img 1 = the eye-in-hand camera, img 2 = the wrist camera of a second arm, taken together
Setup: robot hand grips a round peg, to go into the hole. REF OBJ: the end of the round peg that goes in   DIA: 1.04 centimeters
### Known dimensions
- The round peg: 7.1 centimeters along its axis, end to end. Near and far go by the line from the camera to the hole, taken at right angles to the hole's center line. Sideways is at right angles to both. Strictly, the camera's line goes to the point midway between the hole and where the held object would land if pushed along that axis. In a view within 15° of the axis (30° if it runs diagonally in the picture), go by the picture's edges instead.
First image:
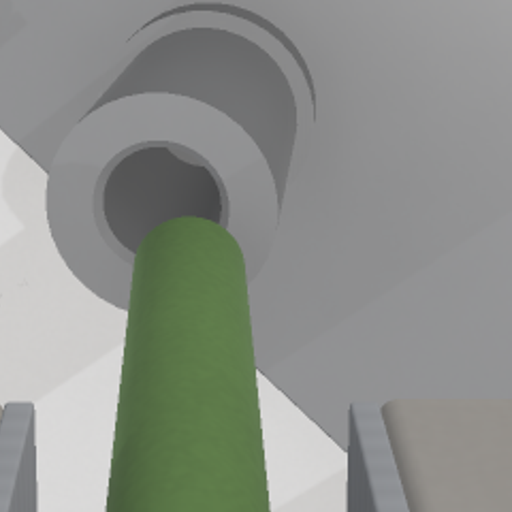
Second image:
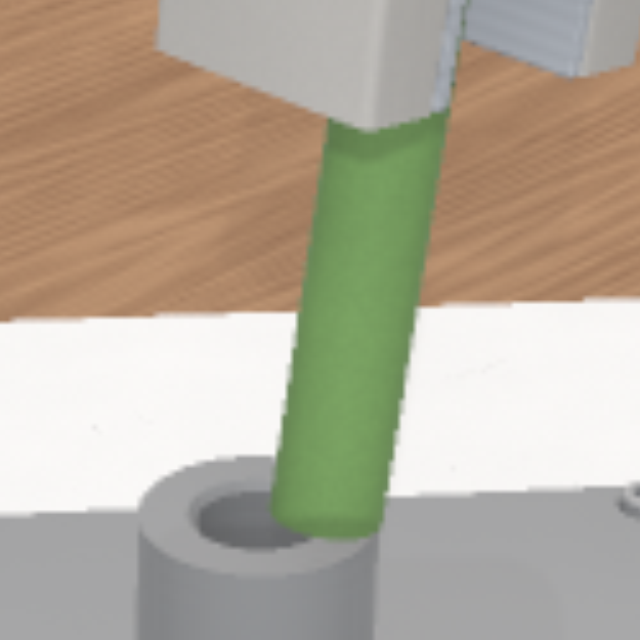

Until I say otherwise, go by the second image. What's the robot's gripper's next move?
Swing the round peg's back end 6° left and 5° closer to the camera, pivoting on its tip. Shift the round peg 6 mm left and 1 mm farther from the camera. Then guide it straight in.

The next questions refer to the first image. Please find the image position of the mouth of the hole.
(160, 207)

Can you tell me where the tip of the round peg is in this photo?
(189, 269)

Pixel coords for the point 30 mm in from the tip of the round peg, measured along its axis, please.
(188, 447)

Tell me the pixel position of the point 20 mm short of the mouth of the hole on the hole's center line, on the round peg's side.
(118, 291)

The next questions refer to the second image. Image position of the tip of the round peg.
(326, 514)

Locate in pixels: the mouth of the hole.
(258, 514)

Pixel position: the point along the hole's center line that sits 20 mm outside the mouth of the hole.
(263, 316)

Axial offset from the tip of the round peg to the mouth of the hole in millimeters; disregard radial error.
1 mm

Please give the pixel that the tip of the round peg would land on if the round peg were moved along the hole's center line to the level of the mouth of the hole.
(325, 523)

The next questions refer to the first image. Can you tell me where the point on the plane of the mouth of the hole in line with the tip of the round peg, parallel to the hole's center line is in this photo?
(190, 265)
